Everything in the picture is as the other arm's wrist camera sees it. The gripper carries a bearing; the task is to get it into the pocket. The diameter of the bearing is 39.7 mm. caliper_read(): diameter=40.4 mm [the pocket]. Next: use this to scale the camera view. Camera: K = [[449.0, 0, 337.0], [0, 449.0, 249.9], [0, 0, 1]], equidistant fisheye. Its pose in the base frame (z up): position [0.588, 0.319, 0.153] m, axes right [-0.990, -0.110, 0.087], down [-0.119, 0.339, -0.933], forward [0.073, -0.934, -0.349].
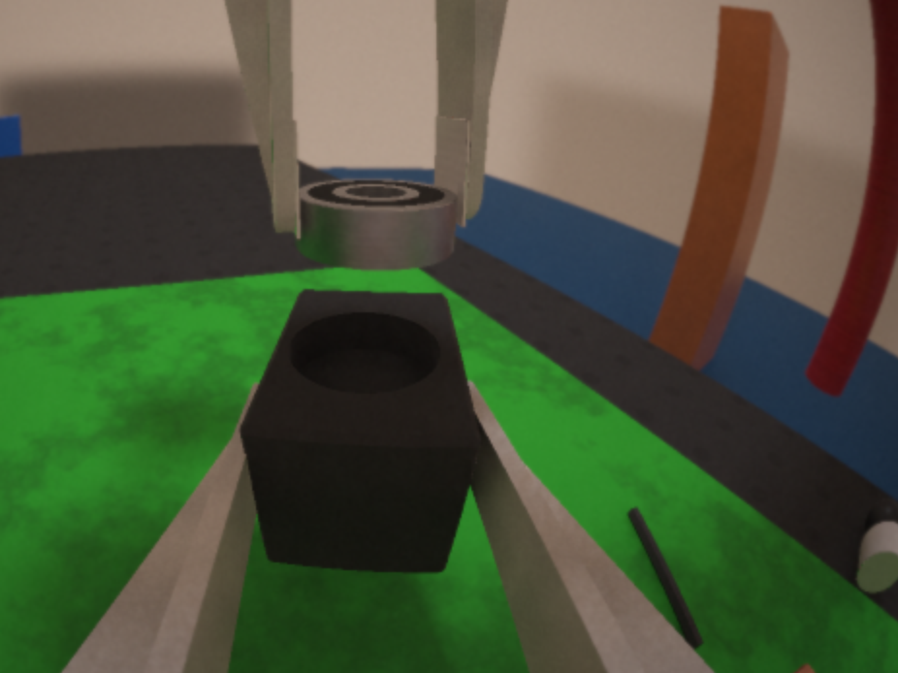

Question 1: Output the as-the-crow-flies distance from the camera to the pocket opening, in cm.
12.0 cm
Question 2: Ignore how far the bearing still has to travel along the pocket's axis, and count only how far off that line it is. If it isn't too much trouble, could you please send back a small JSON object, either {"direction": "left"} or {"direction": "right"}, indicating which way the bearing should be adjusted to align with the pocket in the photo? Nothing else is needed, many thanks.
{"direction": "left"}
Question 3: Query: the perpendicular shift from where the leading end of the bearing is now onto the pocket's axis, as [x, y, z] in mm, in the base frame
[2.0, 5.8, -0.2]
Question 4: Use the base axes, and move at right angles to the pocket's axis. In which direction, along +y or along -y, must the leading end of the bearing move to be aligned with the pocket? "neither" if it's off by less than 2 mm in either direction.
+y
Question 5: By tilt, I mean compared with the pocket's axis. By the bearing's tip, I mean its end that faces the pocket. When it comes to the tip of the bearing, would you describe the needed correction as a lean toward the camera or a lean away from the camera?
Away
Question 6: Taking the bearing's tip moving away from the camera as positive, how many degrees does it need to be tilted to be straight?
2°
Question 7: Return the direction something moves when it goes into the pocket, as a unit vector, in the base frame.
[-0.10, 0.00, -0.99]
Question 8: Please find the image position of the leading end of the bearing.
[375, 242]
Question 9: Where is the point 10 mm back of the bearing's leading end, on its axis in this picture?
[375, 204]
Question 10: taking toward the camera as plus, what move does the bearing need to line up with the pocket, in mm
+5.7 mm
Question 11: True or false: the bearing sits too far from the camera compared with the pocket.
True
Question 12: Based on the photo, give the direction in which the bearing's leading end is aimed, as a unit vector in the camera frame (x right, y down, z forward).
[0.00, 0.95, 0.31]
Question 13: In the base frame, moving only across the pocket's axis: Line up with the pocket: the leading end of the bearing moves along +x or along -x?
+x
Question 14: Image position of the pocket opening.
[364, 347]
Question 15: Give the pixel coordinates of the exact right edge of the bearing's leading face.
[452, 244]
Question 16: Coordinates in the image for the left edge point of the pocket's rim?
[289, 344]
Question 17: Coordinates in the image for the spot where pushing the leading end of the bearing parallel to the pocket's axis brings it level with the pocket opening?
[373, 336]
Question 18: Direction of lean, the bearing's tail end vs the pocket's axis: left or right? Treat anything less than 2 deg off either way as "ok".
ok
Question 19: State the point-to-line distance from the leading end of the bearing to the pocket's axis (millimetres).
6.1 mm
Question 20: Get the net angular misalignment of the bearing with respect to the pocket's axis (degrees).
2 deg
